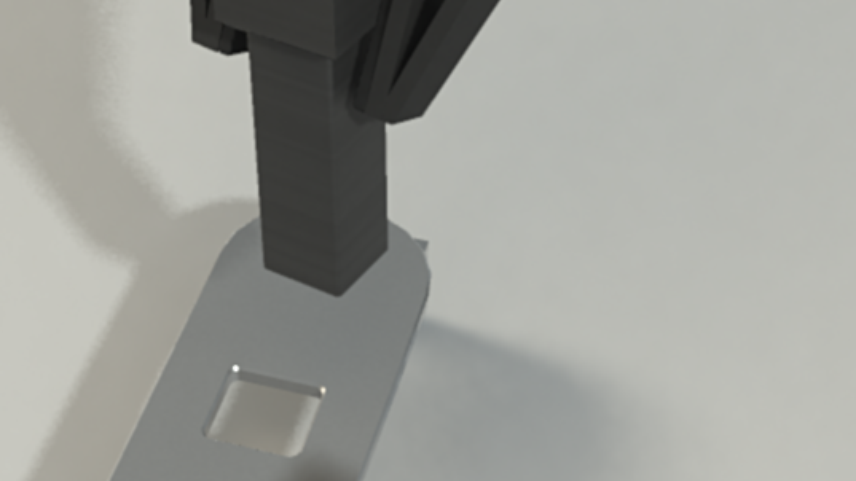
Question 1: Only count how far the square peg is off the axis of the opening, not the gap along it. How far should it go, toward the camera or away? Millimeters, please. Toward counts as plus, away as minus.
+5 mm
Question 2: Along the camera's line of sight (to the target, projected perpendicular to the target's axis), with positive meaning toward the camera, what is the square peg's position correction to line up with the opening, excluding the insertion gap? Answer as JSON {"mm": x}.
{"mm": 5}
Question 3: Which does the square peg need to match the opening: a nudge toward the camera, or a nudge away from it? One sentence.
It needs a nudge toward the camera.
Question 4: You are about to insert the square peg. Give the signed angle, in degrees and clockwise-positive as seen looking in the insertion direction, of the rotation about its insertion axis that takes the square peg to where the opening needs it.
-17°
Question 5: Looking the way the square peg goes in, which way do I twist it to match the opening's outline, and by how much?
Counterclockwise, 17°
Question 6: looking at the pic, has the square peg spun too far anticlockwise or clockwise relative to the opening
clockwise
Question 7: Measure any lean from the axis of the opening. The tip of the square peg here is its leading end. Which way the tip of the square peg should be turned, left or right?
It should be turned to the left.
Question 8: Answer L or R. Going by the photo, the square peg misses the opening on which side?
R
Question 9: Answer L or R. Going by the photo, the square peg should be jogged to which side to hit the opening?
L
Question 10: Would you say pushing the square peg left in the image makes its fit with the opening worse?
No
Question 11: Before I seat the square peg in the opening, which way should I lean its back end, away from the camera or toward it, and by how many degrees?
Toward the camera, by 4 degrees.
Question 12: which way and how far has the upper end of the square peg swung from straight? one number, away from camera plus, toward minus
+4°
